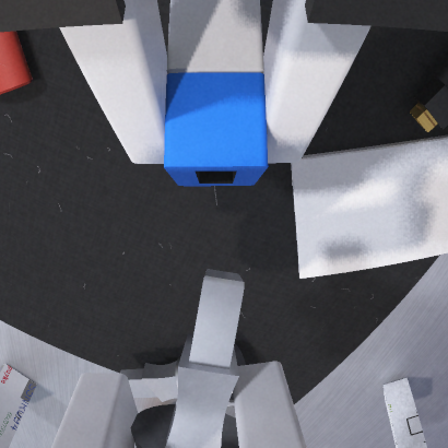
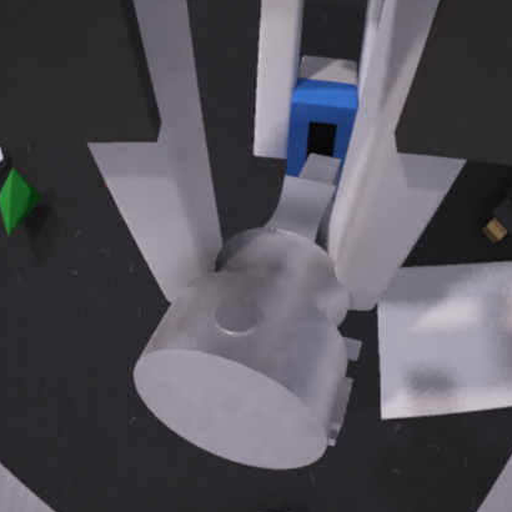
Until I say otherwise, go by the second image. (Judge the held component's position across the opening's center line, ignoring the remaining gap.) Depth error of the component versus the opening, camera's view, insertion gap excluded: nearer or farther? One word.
nearer
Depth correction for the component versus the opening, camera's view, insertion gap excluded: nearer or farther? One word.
farther
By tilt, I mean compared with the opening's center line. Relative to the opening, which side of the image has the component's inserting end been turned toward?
Right
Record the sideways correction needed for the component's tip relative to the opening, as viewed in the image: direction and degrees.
Left, 10°
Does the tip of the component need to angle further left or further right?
Further left
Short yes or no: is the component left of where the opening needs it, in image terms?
No
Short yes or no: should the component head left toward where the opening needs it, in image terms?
Yes
